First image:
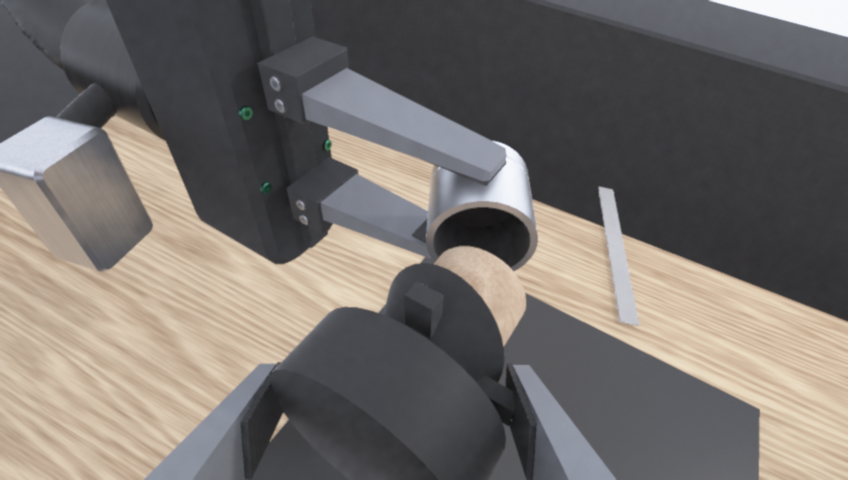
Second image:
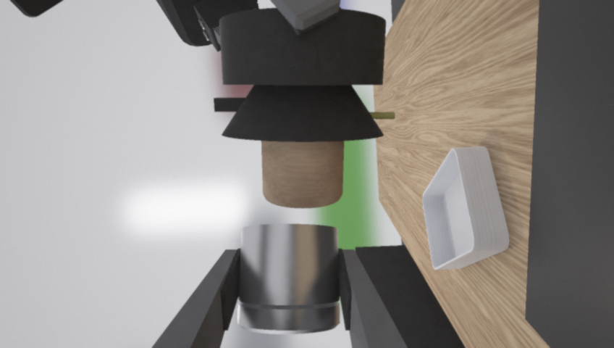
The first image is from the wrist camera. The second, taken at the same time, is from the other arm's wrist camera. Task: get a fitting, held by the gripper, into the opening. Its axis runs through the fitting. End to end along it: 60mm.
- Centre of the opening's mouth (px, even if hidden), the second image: (290, 229)
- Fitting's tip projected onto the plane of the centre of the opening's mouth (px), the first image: (480, 253)
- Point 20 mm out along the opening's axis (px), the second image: (290, 176)
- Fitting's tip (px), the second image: (302, 195)
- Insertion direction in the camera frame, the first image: [0.06, -0.71, 0.70]
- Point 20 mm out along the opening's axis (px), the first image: (483, 293)
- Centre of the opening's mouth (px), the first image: (481, 243)
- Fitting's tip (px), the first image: (481, 283)
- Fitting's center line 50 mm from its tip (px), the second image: (302, 55)
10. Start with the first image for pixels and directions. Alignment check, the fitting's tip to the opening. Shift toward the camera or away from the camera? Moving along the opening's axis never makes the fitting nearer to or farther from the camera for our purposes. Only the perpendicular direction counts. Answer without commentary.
Toward
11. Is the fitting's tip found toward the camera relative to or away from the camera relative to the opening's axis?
Away
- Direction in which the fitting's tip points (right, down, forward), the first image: [0.54, -0.59, 0.60]
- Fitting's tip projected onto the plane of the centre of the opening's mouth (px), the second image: (302, 229)
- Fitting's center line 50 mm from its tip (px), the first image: (383, 420)
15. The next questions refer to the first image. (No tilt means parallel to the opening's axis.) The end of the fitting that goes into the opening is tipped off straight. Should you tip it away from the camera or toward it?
toward
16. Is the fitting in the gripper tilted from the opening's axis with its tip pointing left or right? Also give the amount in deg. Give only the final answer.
Right, 29.2°
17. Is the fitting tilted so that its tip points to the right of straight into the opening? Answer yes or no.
yes
